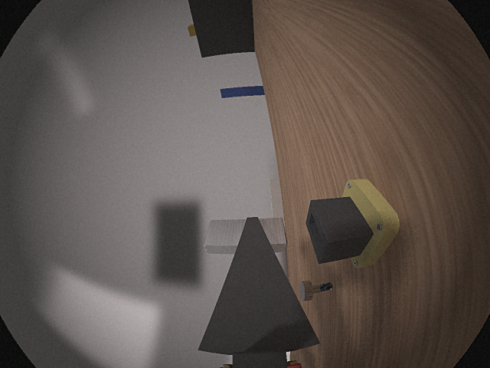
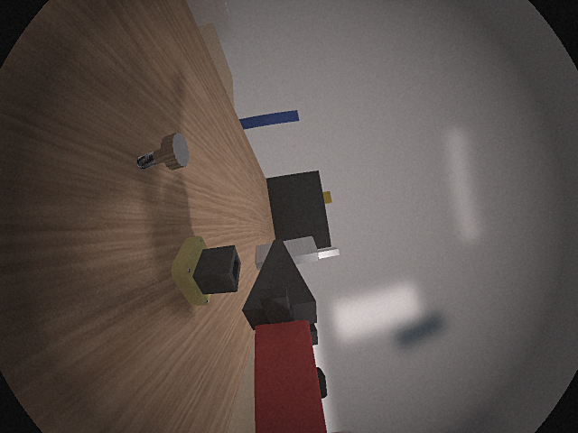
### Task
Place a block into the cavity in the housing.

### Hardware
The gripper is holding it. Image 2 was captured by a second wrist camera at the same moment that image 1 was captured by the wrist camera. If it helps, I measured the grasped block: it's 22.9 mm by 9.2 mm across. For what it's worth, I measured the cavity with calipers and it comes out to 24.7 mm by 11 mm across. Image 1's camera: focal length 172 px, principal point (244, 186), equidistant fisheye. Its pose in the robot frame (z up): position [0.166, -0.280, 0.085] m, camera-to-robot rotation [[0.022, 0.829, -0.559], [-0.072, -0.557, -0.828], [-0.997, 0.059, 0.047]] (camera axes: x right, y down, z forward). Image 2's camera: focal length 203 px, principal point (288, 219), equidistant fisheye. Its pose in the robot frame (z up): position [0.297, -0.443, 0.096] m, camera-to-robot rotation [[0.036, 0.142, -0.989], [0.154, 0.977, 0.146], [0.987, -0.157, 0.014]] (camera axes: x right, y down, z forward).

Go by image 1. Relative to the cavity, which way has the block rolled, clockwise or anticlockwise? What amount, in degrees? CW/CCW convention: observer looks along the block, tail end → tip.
Anticlockwise, 1 degree
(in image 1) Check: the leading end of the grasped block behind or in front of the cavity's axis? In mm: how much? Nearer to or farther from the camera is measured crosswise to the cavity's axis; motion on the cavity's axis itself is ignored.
Behind, 5.9 mm
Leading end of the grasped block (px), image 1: (284, 233)
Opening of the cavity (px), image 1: (314, 231)
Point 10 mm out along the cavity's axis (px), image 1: (300, 232)
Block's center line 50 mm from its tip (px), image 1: (210, 236)
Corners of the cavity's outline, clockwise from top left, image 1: (311, 212), (322, 240), (318, 251), (308, 223)
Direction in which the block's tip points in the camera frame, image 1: [1.00, -0.05, -0.07]
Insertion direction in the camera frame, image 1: [1.00, -0.06, -0.05]
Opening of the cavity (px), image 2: (235, 267)
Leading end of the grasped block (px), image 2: (256, 258)
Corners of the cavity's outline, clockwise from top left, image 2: (235, 253), (238, 262), (236, 282), (232, 273)
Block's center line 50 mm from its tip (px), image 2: (313, 248)
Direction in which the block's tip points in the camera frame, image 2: [-0.98, 0.17, -0.03]
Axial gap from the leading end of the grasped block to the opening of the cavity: 19.4 mm
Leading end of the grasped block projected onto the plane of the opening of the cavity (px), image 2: (234, 260)
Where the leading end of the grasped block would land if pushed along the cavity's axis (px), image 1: (312, 231)
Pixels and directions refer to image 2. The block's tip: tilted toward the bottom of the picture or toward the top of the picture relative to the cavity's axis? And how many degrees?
Down, 1 degree
